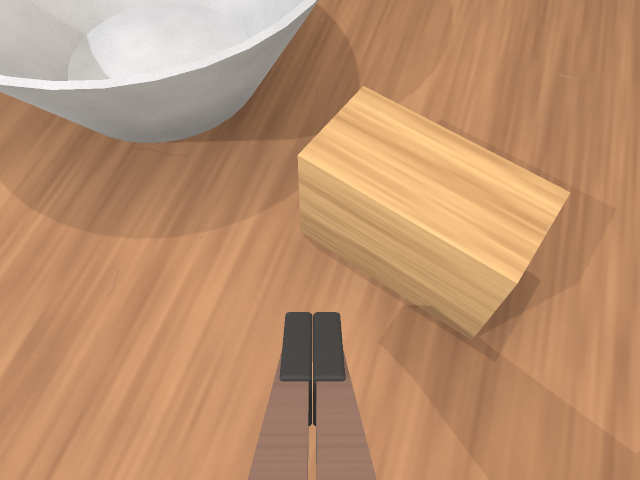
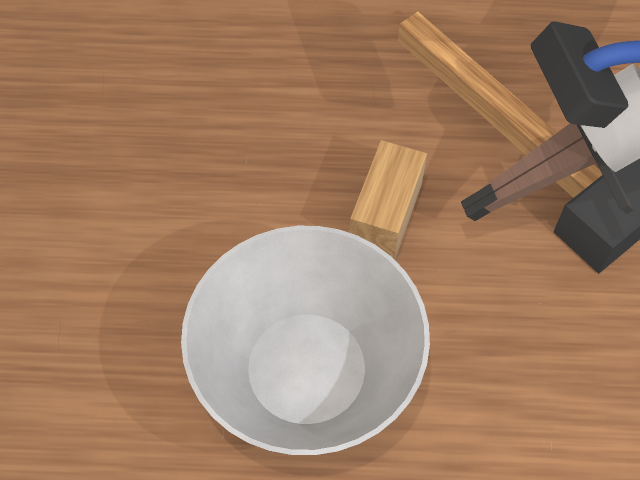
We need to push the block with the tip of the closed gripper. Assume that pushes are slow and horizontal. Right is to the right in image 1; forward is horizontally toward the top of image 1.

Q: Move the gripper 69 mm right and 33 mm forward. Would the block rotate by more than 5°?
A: Yes.

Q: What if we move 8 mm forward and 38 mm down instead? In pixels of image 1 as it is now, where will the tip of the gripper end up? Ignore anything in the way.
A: (312, 350)

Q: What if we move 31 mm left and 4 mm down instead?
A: (198, 338)
